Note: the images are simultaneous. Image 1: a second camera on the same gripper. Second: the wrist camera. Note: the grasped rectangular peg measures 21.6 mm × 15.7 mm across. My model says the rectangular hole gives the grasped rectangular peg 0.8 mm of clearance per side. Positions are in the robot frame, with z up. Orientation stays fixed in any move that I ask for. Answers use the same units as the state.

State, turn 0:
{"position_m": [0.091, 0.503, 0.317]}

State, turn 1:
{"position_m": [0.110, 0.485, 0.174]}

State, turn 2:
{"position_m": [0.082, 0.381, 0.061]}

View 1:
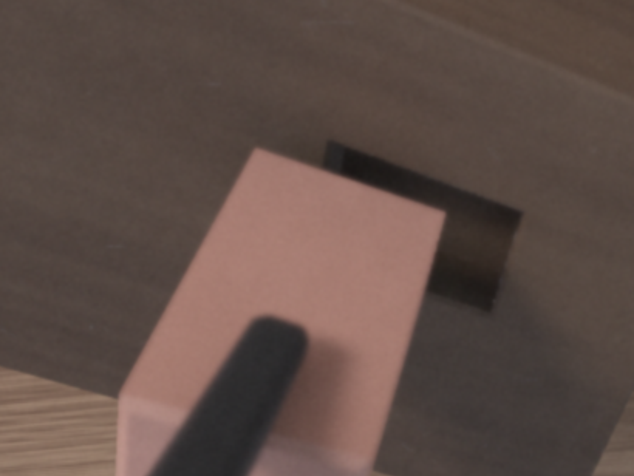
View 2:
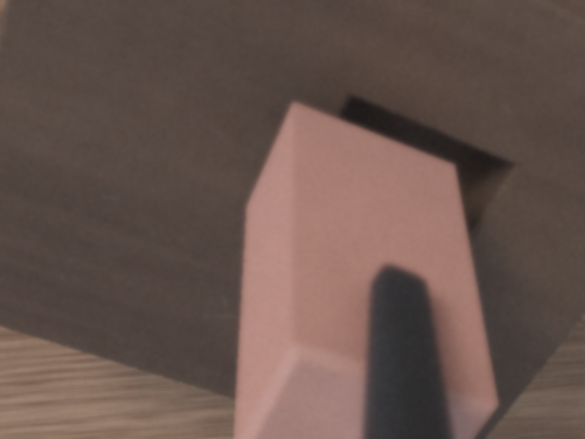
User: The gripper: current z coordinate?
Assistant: 0.061 m
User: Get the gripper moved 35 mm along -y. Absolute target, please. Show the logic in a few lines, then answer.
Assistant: Now at [0.082, 0.381, 0.061]
Move by [0.000, -0.035, 0.000]
x: 0.082 + 0.000 = 0.082
y: 0.381 - 0.035 = 0.346
z: 0.061 + 0.000 = 0.061
=> [0.082, 0.346, 0.061]
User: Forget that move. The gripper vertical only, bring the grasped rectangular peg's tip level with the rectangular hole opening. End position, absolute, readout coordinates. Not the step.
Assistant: [0.082, 0.381, 0.058]
